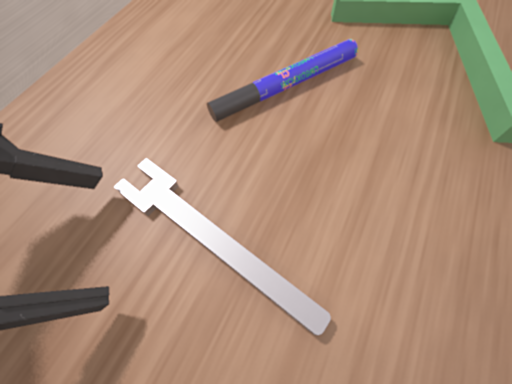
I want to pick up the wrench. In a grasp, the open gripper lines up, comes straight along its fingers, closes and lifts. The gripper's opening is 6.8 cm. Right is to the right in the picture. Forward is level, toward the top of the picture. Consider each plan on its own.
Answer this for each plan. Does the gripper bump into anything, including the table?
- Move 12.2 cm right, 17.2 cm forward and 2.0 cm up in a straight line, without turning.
No
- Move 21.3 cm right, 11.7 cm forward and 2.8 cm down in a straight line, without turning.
Yes
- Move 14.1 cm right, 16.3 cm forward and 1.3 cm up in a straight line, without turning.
No
